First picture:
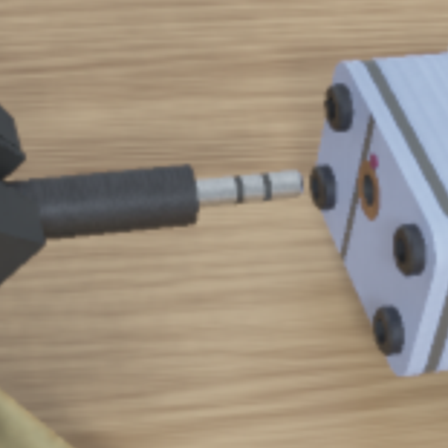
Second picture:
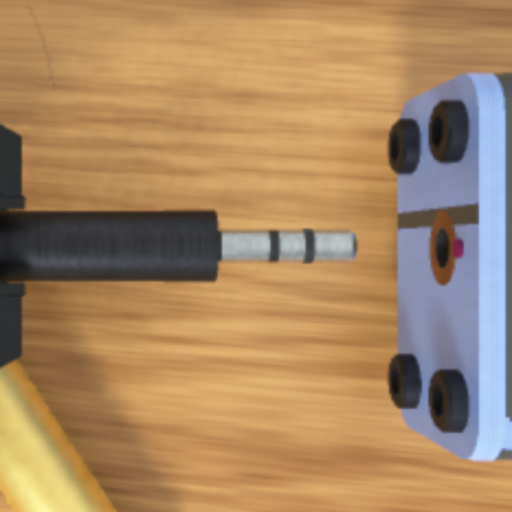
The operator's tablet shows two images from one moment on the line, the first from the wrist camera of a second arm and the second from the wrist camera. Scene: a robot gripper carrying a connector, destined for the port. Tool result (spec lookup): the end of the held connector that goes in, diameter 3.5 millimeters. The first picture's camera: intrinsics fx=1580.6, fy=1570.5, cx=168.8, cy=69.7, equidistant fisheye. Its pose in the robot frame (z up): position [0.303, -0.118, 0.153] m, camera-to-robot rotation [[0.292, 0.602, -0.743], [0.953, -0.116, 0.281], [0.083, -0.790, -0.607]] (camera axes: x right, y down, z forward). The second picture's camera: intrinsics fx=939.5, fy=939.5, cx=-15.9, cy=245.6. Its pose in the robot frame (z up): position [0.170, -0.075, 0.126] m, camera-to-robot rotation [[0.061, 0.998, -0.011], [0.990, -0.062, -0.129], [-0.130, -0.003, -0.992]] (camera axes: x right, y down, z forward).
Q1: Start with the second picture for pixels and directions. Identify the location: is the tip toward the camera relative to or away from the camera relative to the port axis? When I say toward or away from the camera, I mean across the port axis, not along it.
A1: toward

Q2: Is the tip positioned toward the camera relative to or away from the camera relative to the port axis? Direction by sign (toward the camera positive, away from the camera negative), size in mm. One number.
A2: 2.2
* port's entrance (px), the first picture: (368, 190)
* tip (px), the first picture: (300, 183)
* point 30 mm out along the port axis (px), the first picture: (136, 214)
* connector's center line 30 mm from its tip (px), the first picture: (60, 207)
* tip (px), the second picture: (354, 246)
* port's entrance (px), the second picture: (442, 248)
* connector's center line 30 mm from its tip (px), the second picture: (62, 246)
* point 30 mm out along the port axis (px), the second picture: (150, 248)
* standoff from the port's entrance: 9.4 mm
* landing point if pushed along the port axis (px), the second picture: (450, 246)
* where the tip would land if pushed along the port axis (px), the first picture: (371, 176)

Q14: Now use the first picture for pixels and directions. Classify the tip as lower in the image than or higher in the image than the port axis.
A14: higher

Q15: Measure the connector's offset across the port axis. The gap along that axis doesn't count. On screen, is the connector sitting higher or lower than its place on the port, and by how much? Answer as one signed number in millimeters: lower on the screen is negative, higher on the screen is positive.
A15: +1.7 mm
